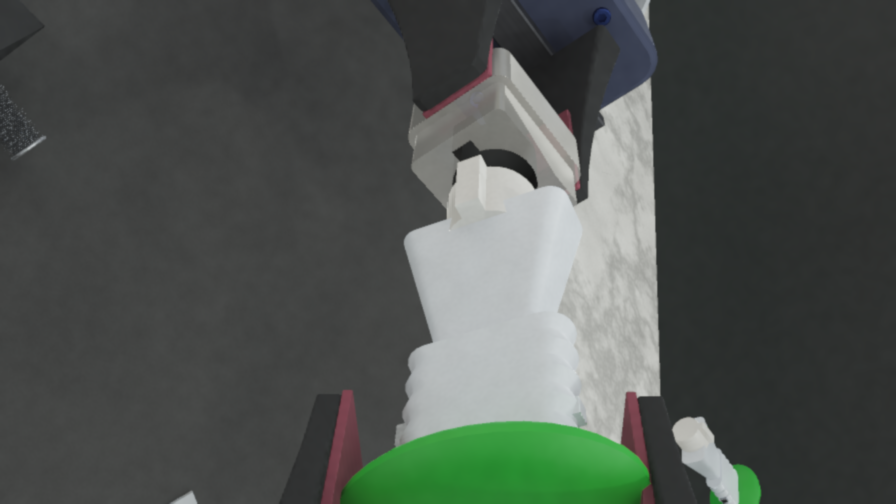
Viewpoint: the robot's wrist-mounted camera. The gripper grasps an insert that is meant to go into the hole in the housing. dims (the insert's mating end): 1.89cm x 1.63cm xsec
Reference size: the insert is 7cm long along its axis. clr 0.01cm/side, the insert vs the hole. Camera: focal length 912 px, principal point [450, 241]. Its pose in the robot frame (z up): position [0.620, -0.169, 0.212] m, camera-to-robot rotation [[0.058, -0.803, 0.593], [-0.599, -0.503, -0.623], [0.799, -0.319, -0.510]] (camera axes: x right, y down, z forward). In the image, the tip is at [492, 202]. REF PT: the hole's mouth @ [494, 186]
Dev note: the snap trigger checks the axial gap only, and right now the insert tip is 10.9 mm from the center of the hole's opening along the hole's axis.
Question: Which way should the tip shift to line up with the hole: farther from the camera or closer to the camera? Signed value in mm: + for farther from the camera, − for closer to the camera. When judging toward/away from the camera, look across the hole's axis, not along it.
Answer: 3.4
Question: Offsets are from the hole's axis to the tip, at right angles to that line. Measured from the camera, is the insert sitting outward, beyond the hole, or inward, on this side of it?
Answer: Inward
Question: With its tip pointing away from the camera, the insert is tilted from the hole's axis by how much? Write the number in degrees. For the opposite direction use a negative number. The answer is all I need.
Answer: -4
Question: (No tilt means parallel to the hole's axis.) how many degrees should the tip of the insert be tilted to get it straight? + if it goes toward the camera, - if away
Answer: -4°
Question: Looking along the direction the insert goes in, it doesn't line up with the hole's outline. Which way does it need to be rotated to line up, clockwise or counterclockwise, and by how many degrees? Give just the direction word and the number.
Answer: counterclockwise 13
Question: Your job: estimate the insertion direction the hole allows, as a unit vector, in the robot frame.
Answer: [0.95, -0.24, -0.20]
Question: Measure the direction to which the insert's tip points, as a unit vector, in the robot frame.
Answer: [0.97, -0.19, -0.16]
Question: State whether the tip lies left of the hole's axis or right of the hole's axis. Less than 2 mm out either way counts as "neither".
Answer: neither
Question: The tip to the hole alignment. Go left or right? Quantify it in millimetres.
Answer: 0.4 mm right
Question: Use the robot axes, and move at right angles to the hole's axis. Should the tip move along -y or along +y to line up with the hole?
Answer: -y
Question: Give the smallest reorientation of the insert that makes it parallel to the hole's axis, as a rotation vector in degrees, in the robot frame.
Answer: [0, 2, -3]
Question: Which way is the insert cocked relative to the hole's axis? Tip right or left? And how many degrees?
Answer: 0 deg
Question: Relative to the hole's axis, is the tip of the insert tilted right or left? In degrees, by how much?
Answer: 0 deg
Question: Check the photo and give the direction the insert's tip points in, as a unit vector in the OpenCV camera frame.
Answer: [0.04, -0.63, 0.78]
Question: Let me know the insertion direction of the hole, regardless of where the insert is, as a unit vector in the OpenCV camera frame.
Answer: [0.04, -0.58, 0.81]
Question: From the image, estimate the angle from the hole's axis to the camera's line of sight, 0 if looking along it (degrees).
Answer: 32
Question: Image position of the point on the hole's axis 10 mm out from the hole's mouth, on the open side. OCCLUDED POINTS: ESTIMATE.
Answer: [494, 214]
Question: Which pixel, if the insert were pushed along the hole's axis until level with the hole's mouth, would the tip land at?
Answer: [493, 171]
